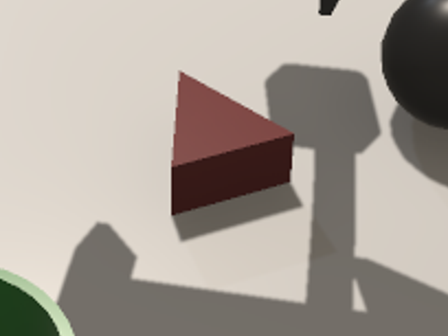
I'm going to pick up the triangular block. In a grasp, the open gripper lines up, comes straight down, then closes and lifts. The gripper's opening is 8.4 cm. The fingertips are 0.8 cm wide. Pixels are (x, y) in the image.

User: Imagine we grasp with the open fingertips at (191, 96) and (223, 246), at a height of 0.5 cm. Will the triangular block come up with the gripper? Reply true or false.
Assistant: true
